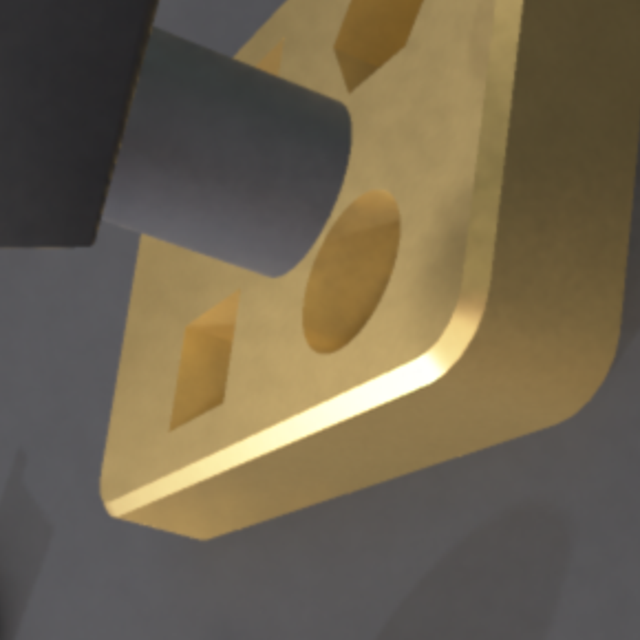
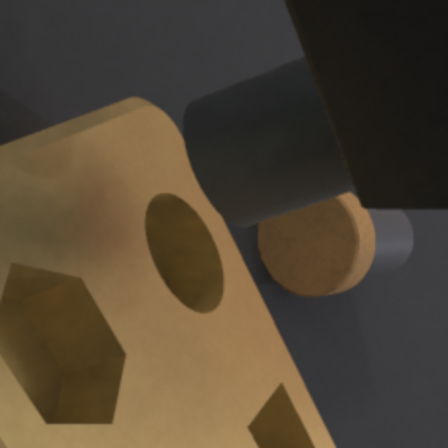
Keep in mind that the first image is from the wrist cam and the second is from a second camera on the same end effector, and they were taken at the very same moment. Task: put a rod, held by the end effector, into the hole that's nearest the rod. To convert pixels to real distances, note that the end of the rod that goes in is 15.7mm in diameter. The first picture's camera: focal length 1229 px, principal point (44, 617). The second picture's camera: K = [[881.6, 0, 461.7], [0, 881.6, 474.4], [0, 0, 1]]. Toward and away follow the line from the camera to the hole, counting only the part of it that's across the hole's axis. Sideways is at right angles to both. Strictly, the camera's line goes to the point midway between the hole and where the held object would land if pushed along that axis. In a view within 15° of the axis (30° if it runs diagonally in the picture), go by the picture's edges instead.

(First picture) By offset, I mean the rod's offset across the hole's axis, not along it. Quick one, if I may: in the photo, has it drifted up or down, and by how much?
Up, 5 mm
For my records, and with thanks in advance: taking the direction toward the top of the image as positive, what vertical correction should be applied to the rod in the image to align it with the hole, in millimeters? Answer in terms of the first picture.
-5 mm
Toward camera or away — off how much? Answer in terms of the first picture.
7 mm toward the camera.
